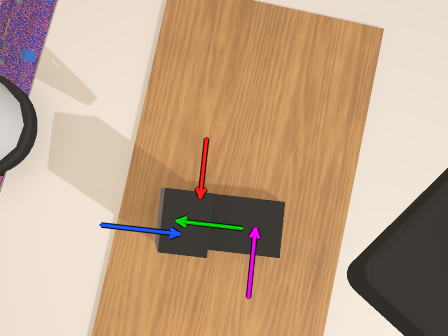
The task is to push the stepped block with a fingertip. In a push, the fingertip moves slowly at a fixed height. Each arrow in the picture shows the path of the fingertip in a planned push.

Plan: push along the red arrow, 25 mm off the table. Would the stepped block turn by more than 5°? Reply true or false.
false
